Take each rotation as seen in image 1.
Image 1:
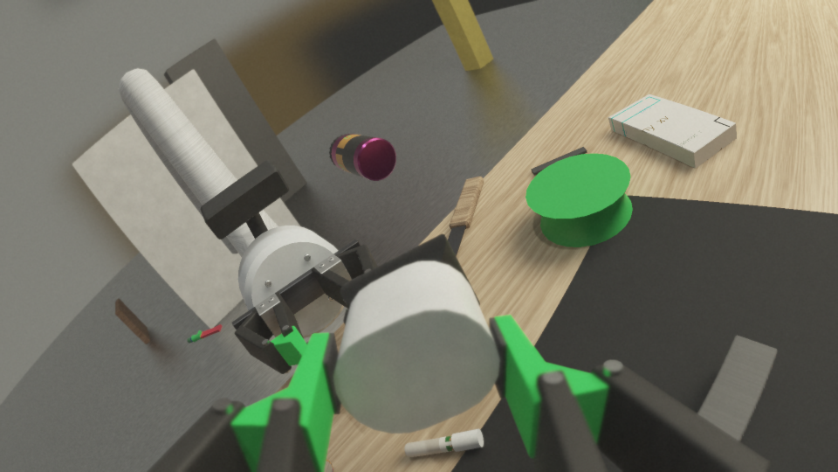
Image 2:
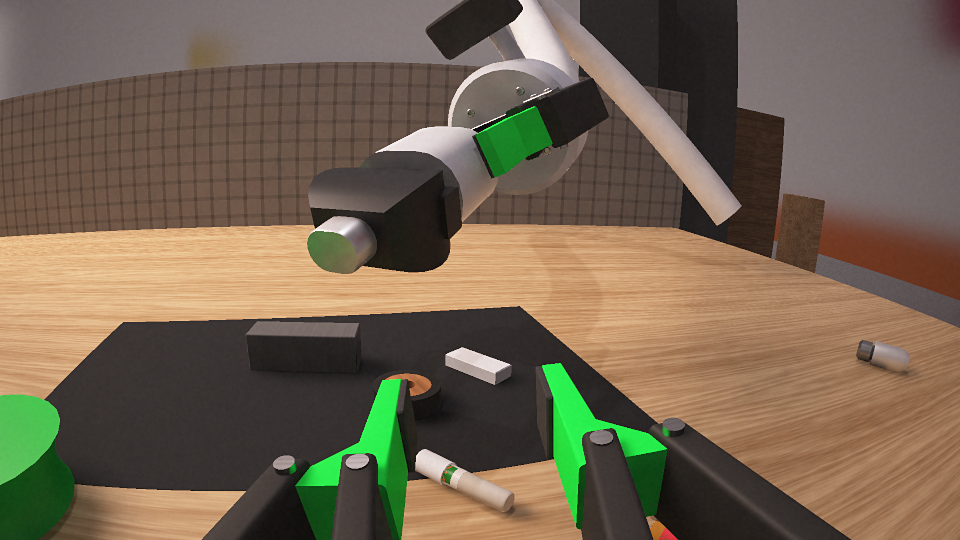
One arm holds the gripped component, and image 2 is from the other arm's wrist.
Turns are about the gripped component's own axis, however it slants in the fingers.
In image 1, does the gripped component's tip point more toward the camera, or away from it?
Away

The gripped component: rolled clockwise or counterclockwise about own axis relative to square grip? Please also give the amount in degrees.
23° counterclockwise
